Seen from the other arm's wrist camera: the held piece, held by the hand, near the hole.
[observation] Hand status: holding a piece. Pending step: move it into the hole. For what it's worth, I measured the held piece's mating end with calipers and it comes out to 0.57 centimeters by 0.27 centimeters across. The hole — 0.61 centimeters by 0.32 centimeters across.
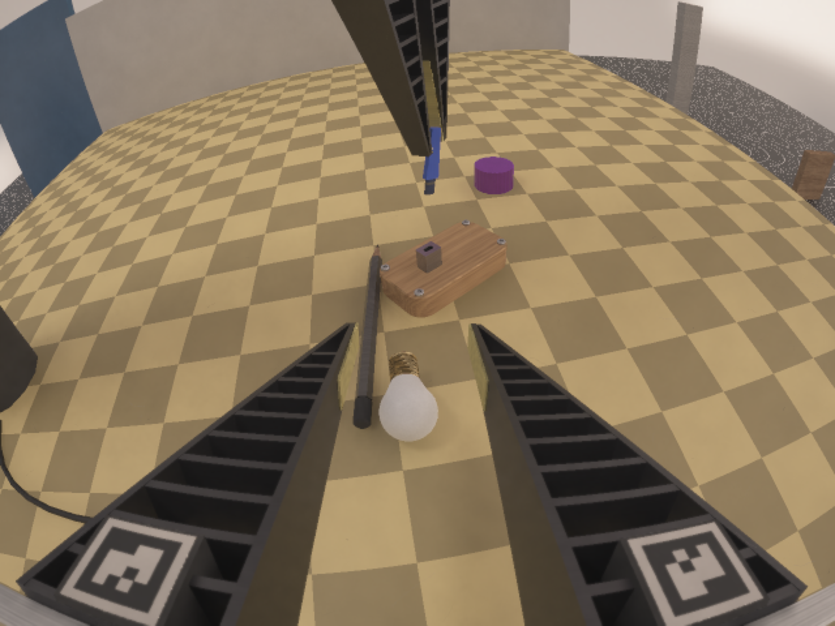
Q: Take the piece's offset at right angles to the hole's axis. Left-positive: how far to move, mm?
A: 2.7 mm

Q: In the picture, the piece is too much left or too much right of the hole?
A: Too much right

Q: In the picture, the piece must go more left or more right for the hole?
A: More left

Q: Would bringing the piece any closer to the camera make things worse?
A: Yes

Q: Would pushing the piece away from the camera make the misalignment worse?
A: No

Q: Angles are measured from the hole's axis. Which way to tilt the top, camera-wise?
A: Toward the camera.

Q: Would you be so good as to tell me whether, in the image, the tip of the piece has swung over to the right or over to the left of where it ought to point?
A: It has swung 9° over to the left.

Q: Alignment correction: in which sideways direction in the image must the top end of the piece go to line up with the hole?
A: Left
